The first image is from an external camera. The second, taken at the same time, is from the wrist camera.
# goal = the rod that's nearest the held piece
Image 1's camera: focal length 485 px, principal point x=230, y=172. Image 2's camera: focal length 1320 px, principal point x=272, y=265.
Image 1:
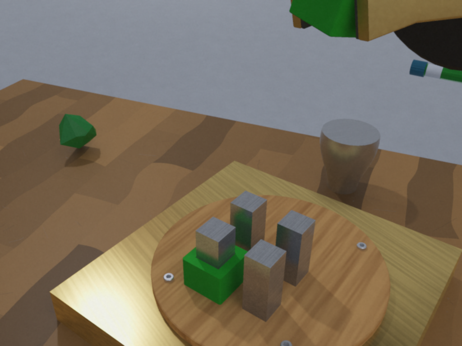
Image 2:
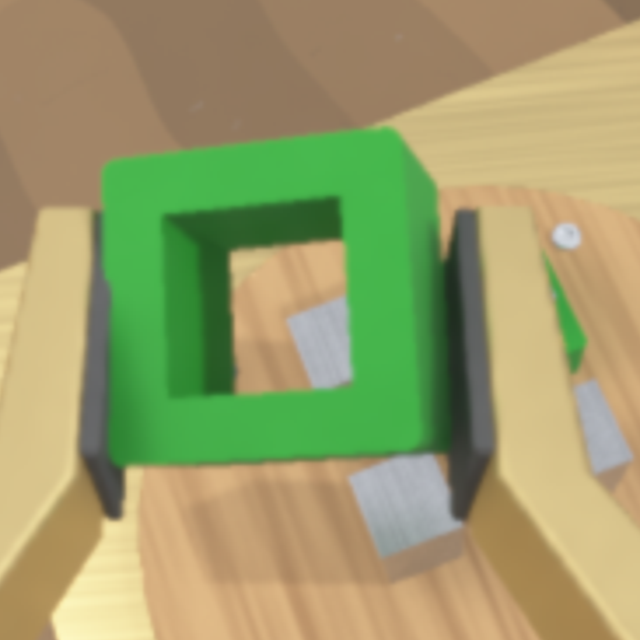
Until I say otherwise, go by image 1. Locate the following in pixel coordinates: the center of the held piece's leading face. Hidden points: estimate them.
x=330, y=25

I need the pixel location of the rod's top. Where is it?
x=296, y=221

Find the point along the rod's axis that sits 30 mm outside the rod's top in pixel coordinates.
x=303, y=161

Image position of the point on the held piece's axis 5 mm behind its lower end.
x=336, y=9

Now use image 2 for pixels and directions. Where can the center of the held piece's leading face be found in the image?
x=311, y=323

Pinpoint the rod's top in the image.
x=405, y=500

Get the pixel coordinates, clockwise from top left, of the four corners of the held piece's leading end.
x=178, y=204, x=437, y=176, x=457, y=453, x=187, y=468

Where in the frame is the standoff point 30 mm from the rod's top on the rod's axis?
x=395, y=454

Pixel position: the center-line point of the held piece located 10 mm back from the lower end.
x=275, y=307

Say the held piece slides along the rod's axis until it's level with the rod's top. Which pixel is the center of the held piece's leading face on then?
x=375, y=510

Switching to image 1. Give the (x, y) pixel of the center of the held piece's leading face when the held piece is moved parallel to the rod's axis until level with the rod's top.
x=305, y=225

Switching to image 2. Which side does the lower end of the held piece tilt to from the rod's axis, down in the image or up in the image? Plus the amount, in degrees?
10.8° up

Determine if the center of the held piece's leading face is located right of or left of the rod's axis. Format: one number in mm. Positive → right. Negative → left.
-4.0

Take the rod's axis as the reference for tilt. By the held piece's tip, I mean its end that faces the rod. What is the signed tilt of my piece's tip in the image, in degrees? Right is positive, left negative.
8.4°

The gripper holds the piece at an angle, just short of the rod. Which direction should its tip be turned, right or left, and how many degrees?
Left, 8.4 degrees

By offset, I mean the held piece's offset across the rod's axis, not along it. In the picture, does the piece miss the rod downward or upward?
It misses downward in the picture.

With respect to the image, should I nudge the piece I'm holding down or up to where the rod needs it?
up

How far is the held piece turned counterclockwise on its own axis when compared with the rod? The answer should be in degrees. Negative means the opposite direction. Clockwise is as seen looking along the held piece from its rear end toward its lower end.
-19.6

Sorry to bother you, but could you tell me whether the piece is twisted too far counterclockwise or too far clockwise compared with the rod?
Clockwise

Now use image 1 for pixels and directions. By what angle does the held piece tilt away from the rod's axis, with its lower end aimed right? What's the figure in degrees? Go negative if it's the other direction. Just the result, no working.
-13.6

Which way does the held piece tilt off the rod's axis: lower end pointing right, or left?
left
